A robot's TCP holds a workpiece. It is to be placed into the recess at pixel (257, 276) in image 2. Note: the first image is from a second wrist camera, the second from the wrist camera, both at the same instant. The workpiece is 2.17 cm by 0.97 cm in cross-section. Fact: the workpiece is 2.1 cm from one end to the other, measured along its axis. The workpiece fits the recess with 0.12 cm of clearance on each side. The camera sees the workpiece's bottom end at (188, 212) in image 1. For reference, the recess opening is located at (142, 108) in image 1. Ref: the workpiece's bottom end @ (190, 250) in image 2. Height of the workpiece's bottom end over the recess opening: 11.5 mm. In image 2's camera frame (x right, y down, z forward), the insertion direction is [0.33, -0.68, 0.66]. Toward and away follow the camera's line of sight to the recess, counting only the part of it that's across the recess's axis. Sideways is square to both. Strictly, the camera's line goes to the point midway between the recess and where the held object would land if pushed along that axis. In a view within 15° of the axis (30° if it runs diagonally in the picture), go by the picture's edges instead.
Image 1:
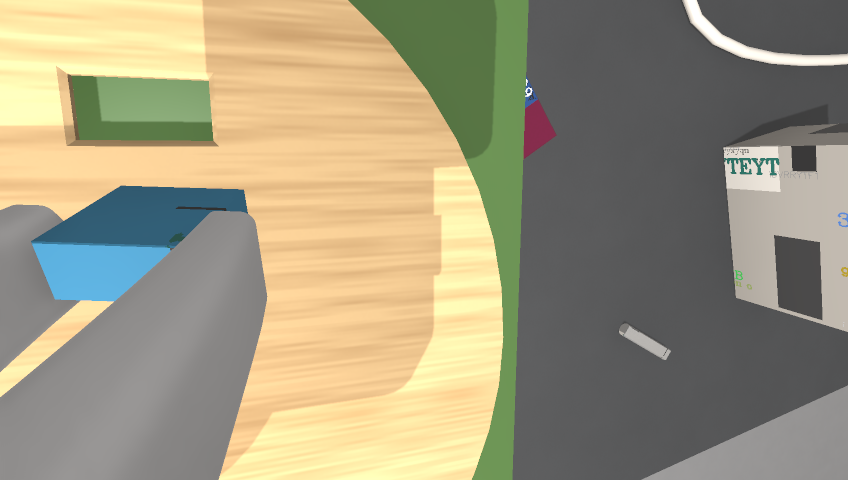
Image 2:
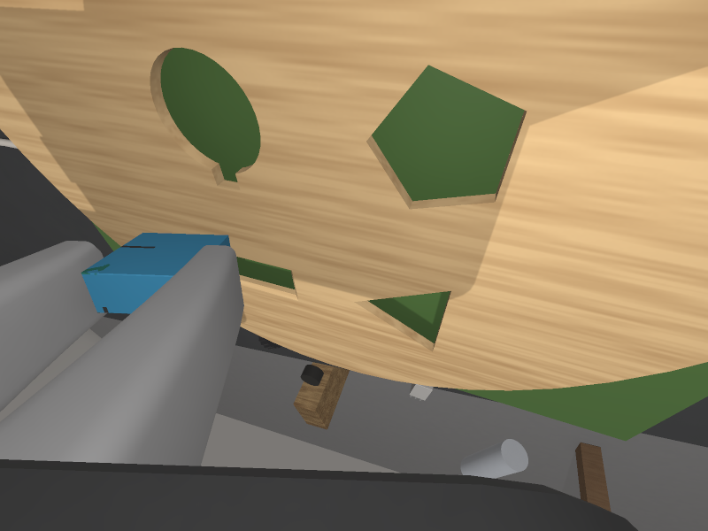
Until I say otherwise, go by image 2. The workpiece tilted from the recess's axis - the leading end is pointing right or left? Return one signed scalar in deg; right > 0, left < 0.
-2
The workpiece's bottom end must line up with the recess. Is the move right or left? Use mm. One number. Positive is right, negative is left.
18.8
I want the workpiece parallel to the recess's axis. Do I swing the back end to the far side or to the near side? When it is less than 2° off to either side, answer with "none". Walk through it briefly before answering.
If it were straight, the workpiece would be seen about 62° from end-on
It's seen about 37° from end-on
Its back end leans 62 - 37 = 25° to the near side, so its leading end points to the far side
Final answer: far side
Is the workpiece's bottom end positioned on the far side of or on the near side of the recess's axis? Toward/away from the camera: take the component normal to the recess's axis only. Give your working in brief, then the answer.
Image 2: leading end at (190, 250), recess at (257, 276)
Image 1: leading end at (188, 212), recess at (142, 108)
Let g be the gap along the axis, d the offset away from image 2's camera, and s the offset to the right in image 2
s ≈ -18.8 mm
In image 2 it looks 4.2 mm out along the axis: 0.86 g + 0.51 d + 0.05 s = 4.2
In image 1 it looks 14.8 mm across the axis (down is positive): -0.94 d - 0.33 s = 14.8
Solving: g = 11.4 mm, d = -9.1 mm
Final answer: near side
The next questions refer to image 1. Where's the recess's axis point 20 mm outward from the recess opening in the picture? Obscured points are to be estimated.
(106, 95)
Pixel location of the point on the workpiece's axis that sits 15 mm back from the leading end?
(143, 252)
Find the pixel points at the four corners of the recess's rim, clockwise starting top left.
(64, 72), (207, 78), (212, 140), (73, 139)
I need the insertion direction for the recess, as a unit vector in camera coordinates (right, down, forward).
[-0.29, -0.17, 0.94]
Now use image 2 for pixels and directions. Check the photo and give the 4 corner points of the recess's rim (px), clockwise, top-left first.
(220, 254), (288, 272), (294, 297), (230, 280)
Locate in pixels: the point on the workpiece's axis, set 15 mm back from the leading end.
(158, 279)
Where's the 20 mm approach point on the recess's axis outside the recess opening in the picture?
(220, 326)
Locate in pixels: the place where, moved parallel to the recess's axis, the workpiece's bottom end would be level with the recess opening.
(216, 224)
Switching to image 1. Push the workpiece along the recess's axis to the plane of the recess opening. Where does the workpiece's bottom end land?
(198, 205)
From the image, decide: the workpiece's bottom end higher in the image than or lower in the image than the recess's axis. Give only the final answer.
lower
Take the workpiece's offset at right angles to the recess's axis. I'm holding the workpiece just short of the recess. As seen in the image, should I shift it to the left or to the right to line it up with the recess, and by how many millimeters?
To the left, 8.5 mm
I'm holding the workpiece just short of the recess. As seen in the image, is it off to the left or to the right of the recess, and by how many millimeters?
To the right, 8.5 mm
